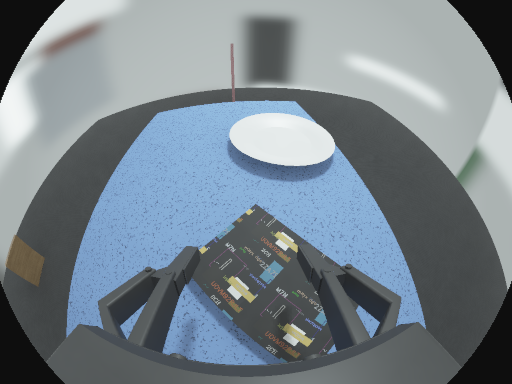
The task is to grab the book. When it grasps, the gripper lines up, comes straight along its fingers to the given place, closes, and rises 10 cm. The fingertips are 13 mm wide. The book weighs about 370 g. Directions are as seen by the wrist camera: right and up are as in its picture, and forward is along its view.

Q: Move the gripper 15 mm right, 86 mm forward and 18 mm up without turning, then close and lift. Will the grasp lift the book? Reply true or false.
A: false

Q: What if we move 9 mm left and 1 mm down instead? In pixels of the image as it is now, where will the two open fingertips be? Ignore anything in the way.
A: (189, 253) and (285, 253)

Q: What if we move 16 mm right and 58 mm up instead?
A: (216, 181) and (318, 180)

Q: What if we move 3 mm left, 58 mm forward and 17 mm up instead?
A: (212, 221) and (282, 220)

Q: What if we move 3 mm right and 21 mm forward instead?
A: (209, 245) and (295, 243)

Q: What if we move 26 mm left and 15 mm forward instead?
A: (178, 245) and (263, 247)

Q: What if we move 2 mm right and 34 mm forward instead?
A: (211, 241) and (290, 240)

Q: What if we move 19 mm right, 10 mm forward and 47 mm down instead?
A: (226, 296) and (309, 291)
